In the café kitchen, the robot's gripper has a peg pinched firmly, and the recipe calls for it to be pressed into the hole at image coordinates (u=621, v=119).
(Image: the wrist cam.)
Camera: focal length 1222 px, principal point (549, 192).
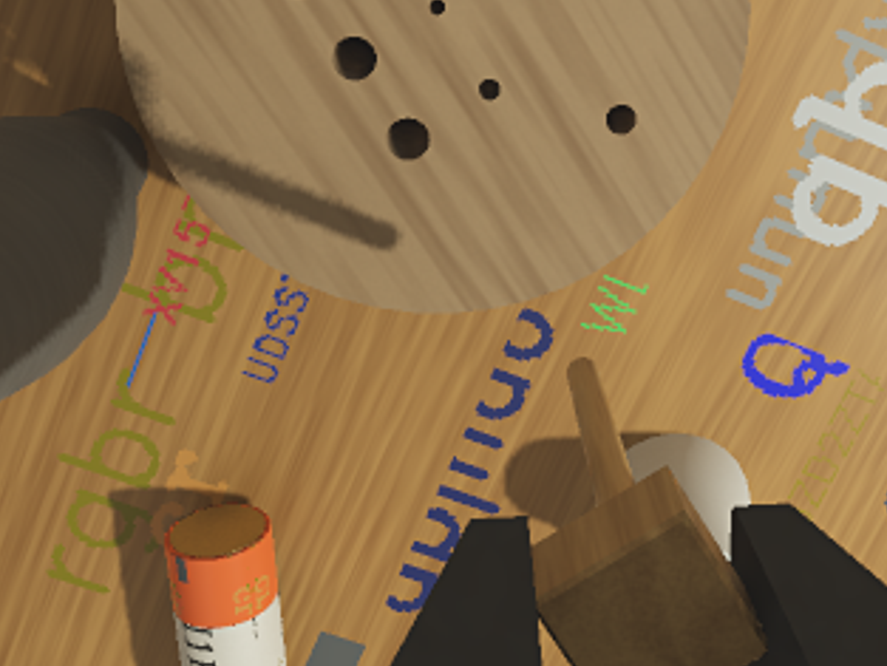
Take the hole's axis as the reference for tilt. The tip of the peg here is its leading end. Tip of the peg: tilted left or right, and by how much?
Left by 2°
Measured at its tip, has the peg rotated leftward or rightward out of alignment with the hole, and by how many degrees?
Leftward, 2°
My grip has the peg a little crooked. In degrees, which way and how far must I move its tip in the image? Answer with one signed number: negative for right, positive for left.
-2°
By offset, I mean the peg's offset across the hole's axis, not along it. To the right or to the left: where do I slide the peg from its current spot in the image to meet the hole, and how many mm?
To the right, 15.7 mm
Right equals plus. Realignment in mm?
15.7 mm
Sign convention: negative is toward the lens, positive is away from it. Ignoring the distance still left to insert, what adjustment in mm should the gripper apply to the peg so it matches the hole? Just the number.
-22.7
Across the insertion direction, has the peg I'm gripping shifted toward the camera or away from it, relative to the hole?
It has shifted away from the camera.
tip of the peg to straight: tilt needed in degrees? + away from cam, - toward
-6°
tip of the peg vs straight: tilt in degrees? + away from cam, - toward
+6°
